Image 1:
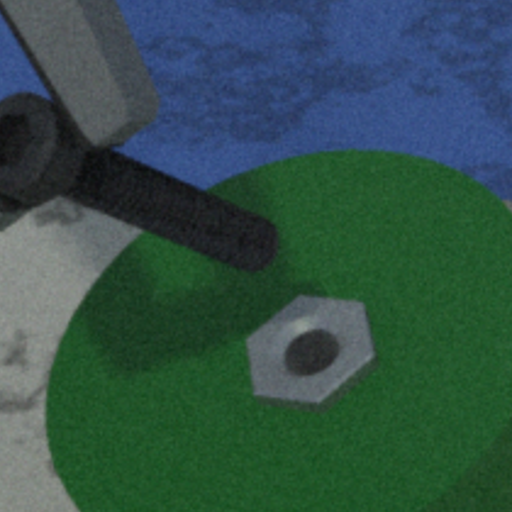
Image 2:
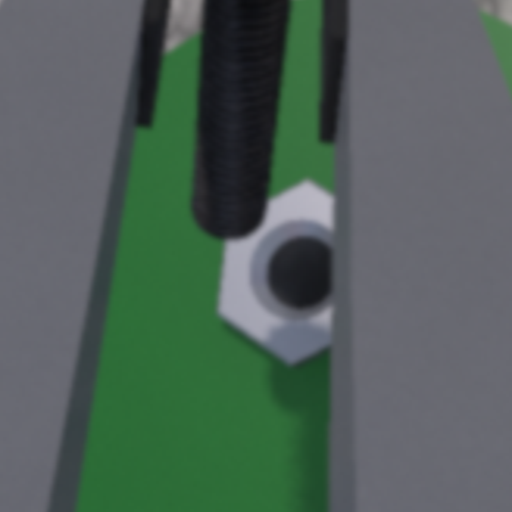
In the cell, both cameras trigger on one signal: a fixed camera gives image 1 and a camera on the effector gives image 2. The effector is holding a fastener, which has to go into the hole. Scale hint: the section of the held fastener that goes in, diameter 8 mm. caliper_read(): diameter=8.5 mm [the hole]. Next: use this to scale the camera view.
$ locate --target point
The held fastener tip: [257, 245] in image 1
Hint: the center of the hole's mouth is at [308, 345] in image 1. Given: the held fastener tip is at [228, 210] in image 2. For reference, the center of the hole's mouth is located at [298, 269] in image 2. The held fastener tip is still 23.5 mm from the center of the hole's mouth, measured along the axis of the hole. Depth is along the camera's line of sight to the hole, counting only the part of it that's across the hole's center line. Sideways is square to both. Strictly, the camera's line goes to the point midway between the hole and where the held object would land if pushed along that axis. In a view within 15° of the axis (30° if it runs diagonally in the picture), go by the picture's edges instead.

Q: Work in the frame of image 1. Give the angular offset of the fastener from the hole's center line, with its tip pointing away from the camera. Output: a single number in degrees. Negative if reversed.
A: 17
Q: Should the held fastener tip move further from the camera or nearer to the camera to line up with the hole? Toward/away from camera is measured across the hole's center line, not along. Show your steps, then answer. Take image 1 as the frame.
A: Image 1: tip at [257, 245], hole at [308, 345]
Image 2: tip at [228, 210], hole at [298, 269]
Let g be the gap along the axis, d the offset away from image 1's camera, and s the offset to the right in image 1
s ≈ -0.2 mm
In image 1 it looks 15.4 mm out along the axis: 0.69 g + 0.73 d = 15.4
In image 2 it looks 9.2 mm out along the axis: 0.37 g - 0.64 d + 0.67 s = 9.2
Solving: g = 23.4 mm, d = -1.0 mm
Answer: Further
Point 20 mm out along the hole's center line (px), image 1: [264, 257]
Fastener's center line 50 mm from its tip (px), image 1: [25, 146]
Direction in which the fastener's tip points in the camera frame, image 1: [0.52, 0.31, 0.79]
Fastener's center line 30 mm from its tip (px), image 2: [244, 31]
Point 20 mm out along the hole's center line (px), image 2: [239, 227]
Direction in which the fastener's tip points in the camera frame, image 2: [-0.05, 0.61, 0.79]
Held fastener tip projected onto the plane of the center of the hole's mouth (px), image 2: [298, 260]
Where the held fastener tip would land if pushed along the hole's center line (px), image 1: [309, 350]
